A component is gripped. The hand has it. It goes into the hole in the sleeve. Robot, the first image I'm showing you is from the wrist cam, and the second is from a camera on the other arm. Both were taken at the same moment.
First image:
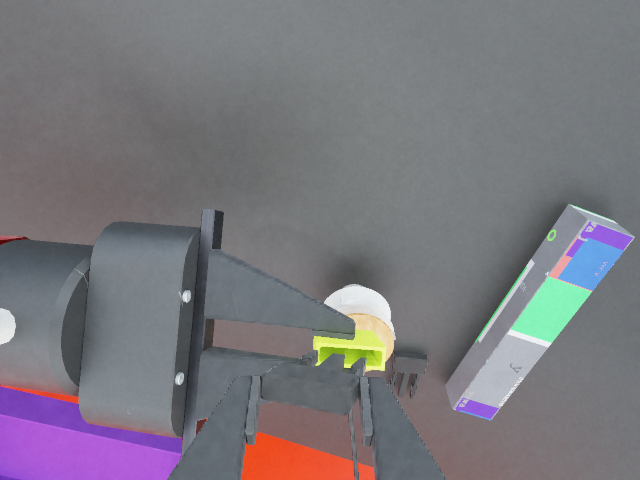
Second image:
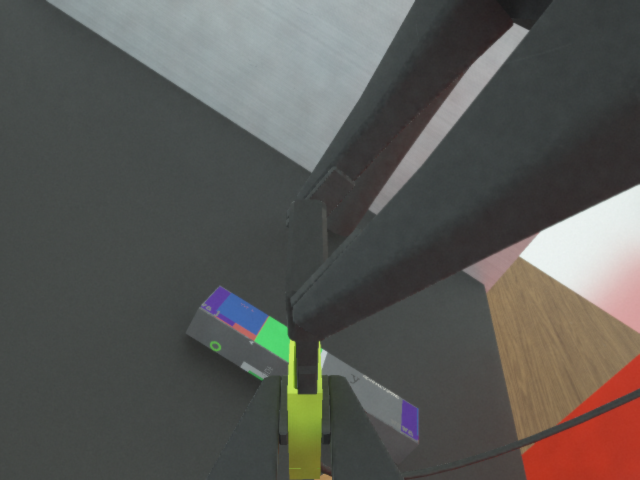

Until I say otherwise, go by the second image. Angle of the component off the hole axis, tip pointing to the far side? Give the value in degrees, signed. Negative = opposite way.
18

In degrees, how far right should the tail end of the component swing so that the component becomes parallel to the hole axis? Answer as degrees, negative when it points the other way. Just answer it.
0

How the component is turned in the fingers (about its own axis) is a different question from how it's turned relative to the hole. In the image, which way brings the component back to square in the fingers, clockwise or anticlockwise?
anticlockwise

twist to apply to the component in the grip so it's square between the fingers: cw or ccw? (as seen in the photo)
ccw

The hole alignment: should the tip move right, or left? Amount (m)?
left, 0.001 m

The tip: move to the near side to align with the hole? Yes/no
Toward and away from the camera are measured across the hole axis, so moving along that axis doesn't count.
no

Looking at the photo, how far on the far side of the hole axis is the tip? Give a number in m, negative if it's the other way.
-0.005

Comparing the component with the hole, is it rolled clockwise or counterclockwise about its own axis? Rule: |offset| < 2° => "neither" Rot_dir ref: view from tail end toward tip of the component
neither

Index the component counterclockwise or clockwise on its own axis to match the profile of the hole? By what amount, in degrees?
counterclockwise, 1°
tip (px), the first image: (338, 360)
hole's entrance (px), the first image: (350, 356)
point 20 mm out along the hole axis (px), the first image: (356, 371)
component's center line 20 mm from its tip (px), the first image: (325, 373)
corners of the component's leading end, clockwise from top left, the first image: (313, 349), (366, 357), (365, 371), (311, 362)
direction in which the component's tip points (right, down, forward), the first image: [0.27, 0.04, 0.96]
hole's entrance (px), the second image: (304, 356)
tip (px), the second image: (307, 357)
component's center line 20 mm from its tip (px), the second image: (307, 313)
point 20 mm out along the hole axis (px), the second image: (305, 297)
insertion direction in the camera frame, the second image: [-0.02, 0.89, 0.46]
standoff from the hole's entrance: 0.004 m
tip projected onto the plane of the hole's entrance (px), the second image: (307, 368)
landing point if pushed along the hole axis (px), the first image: (338, 357)
